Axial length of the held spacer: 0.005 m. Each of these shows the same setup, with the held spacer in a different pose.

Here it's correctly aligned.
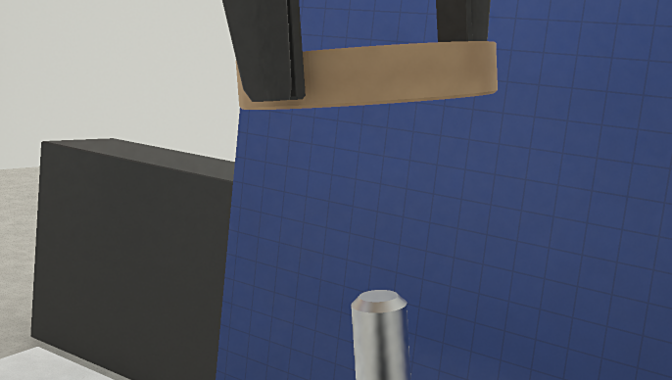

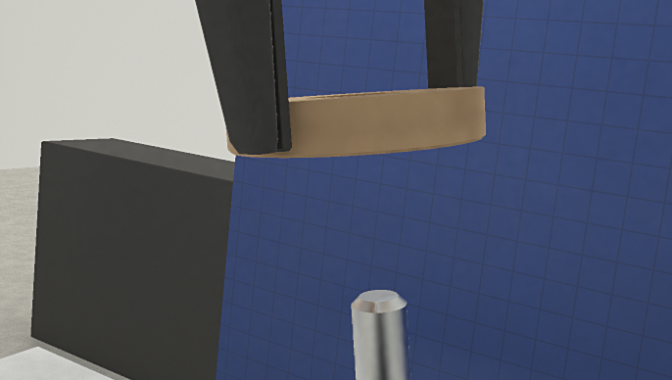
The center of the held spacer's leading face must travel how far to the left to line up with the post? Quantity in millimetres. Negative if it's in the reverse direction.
-1.5

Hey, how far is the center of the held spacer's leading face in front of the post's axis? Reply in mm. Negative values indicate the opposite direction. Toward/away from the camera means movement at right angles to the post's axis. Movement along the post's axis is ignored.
+0.6
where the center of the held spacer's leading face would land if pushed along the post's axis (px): (365, 298)

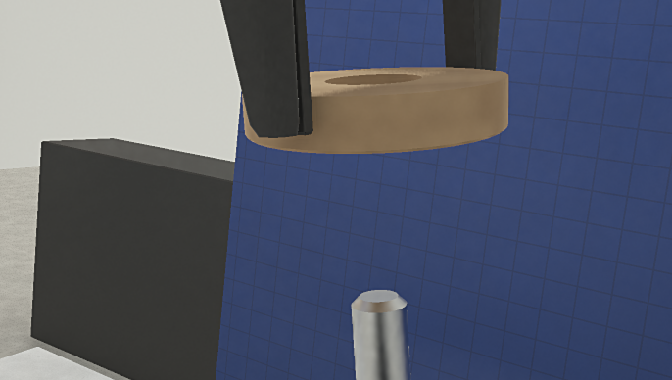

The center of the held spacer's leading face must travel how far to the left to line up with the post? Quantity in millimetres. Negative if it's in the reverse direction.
+0.7

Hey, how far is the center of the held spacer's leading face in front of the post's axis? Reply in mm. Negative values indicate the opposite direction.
+1.6
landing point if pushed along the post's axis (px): (384, 299)

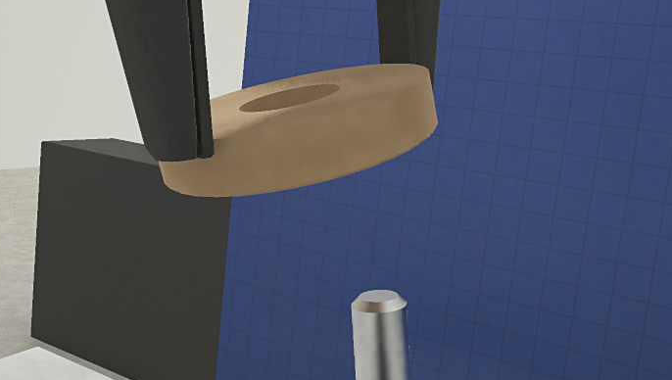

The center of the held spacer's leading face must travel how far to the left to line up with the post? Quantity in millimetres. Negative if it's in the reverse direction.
-7.3

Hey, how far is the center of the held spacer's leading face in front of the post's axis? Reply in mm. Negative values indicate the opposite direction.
+6.5
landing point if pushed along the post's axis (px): (312, 318)

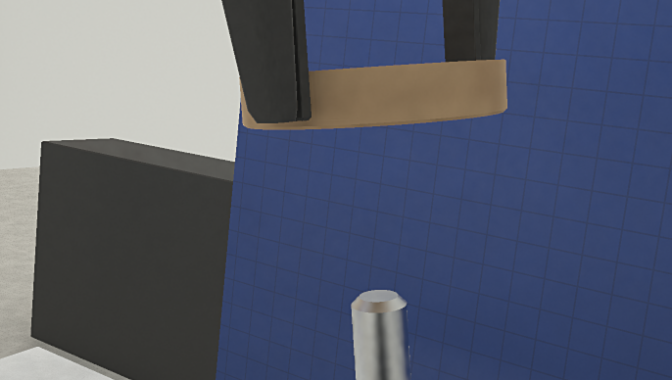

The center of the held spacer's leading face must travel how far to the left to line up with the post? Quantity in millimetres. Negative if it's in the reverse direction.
+0.6

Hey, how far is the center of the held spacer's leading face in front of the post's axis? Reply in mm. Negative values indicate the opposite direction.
+1.9
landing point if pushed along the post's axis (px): (384, 300)

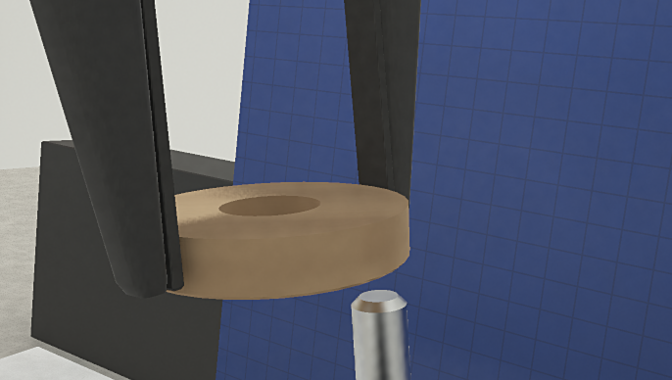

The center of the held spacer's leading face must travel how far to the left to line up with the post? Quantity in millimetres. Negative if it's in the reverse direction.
-11.1

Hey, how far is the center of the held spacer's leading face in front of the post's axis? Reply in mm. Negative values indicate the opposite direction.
+7.0
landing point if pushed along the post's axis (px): (277, 323)

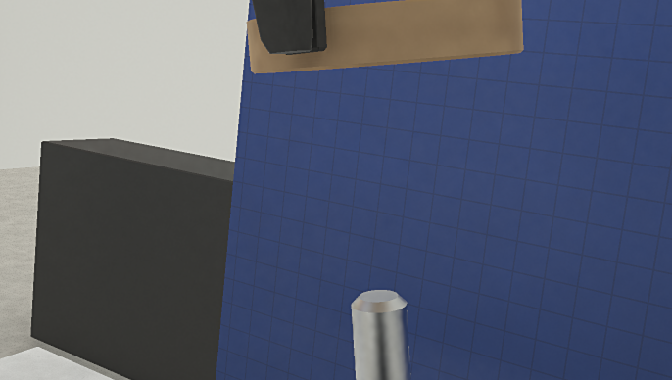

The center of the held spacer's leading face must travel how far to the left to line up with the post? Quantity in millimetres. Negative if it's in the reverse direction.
+2.2

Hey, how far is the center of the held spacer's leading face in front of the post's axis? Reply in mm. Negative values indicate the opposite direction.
+3.4
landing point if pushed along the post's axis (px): (398, 304)

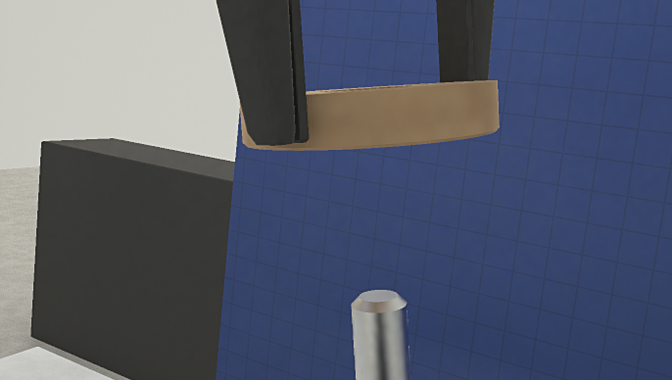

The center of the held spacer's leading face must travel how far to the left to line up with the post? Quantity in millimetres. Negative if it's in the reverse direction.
0.0

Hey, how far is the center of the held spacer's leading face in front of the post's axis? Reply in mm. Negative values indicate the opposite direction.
-0.2
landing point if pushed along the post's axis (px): (378, 295)
